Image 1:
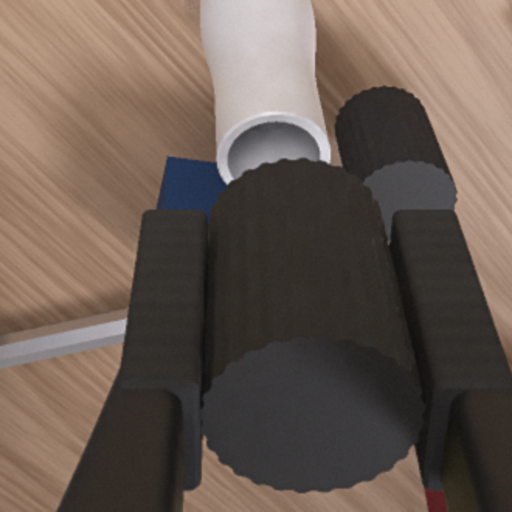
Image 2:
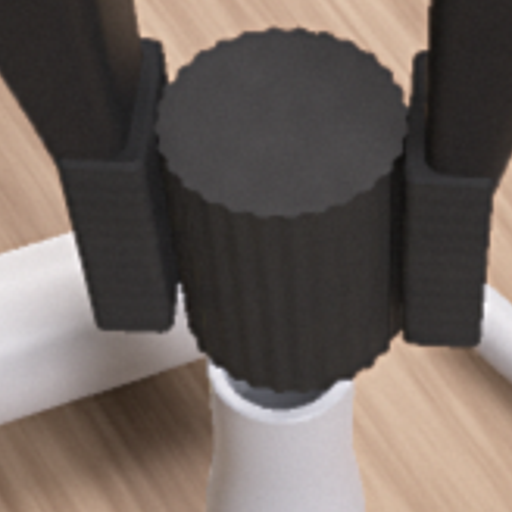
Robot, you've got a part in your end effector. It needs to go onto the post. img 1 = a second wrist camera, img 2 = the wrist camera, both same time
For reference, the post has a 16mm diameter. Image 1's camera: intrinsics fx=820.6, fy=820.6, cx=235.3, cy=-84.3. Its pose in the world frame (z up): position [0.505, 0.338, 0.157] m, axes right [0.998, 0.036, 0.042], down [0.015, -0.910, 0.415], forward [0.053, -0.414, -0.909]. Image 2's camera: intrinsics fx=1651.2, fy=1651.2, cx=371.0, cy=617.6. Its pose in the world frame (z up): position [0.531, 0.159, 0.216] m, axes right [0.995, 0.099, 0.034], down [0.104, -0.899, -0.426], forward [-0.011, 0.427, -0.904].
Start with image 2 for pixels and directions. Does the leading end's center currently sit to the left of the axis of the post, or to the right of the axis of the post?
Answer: Right
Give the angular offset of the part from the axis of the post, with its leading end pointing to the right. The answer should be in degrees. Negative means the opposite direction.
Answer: 2
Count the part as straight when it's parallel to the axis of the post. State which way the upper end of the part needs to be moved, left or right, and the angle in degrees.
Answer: Right, 2 degrees
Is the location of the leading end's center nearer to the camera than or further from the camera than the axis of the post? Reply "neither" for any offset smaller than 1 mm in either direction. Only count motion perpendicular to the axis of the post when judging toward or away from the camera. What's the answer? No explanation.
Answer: Nearer
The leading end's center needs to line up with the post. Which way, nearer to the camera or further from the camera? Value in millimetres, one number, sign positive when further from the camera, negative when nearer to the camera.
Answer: 1.3
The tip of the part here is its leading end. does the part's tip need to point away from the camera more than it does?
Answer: yes
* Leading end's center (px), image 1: (295, 228)
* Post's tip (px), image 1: (273, 159)
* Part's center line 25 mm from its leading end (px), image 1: (311, 413)
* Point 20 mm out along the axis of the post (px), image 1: (288, 275)
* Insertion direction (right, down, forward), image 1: [-0.04, -0.42, 0.91]
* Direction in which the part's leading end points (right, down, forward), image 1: [0.00, -0.38, 0.92]
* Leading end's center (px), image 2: (295, 302)
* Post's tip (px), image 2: (281, 358)
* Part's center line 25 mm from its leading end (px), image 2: (282, 123)
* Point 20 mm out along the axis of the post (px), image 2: (277, 241)
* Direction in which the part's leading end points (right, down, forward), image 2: [0.01, 0.46, 0.89]
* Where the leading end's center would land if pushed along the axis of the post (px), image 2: (296, 368)
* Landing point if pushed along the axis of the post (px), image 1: (286, 164)
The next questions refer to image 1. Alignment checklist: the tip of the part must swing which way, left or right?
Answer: left
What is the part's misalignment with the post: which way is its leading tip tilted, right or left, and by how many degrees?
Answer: Right, 2 degrees
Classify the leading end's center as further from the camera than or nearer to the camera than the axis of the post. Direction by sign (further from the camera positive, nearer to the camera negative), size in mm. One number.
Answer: 1.3
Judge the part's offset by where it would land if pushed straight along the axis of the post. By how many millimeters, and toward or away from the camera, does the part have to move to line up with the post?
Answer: 1.3 mm toward the camera.
